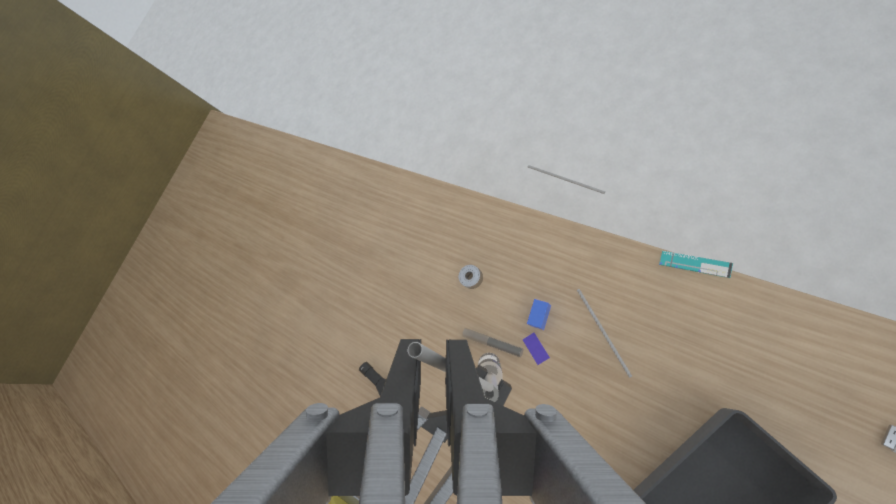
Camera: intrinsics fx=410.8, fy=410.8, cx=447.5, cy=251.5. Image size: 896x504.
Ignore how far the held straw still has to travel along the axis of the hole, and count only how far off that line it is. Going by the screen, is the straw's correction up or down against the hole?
The correction is down on the screen.

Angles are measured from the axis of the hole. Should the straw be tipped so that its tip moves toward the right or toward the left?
Its tip should move toward the left.

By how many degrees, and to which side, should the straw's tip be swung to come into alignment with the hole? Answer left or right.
9 degrees, left

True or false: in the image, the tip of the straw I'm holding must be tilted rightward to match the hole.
False

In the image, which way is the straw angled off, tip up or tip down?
Tip down
